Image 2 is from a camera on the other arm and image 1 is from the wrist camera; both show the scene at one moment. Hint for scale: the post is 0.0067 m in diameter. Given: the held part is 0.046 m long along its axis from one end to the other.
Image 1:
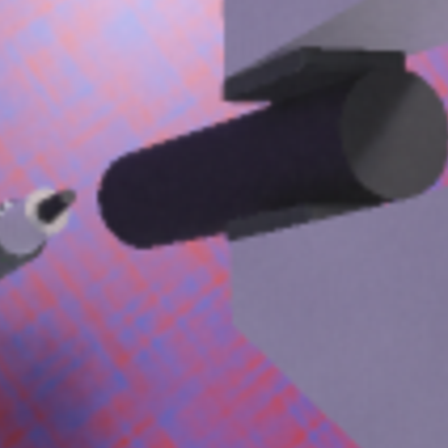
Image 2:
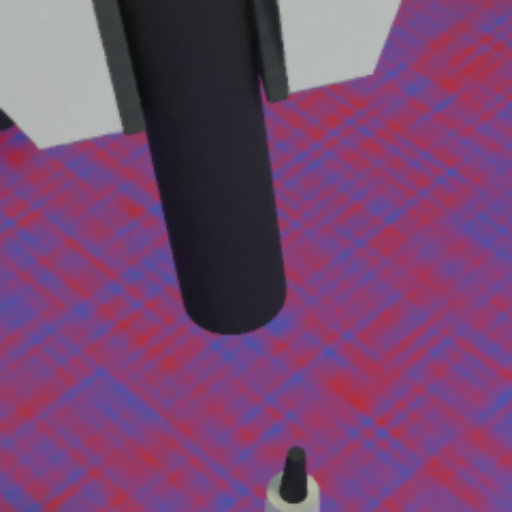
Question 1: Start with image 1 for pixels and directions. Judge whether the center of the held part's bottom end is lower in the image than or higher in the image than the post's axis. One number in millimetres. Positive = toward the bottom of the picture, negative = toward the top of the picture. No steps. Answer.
+7.2
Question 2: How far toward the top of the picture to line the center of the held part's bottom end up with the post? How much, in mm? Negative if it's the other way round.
+7.2
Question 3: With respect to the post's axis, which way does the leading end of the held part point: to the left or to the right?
Left
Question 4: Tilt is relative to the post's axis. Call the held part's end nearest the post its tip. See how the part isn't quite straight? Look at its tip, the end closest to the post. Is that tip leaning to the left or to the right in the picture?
Left
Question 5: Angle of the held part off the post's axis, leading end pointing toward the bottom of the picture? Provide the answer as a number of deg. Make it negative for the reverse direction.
-7
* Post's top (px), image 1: (68, 196)
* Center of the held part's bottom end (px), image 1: (141, 200)
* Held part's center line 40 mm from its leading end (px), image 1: (352, 144)
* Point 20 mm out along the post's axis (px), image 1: (132, 152)
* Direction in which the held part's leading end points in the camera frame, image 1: [-0.41, 0.02, 0.91]
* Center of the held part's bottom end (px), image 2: (234, 294)
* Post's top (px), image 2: (296, 453)
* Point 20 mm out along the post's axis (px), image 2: (305, 341)
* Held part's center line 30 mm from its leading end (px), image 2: (197, 78)
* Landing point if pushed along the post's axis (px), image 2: (230, 445)
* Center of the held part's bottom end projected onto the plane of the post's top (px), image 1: (55, 251)
